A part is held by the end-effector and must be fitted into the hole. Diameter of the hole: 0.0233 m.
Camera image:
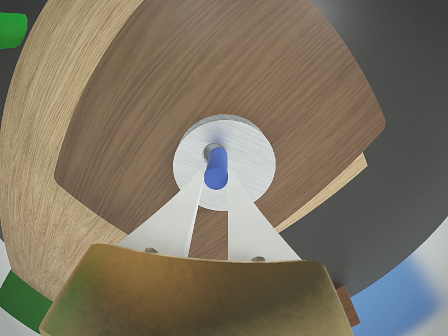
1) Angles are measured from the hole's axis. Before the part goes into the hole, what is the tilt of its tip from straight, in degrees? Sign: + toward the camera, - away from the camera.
-6°
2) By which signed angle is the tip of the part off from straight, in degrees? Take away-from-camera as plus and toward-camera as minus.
+6°
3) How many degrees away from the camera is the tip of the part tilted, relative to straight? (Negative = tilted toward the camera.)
6°
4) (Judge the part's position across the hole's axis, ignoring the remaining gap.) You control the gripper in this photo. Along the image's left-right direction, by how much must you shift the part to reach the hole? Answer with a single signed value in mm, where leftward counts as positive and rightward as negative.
+4.9 mm
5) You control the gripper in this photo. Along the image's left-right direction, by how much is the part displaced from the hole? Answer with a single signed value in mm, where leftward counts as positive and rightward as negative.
-4.9 mm
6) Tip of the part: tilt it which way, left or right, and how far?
3° to the left
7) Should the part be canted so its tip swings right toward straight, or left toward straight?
Left
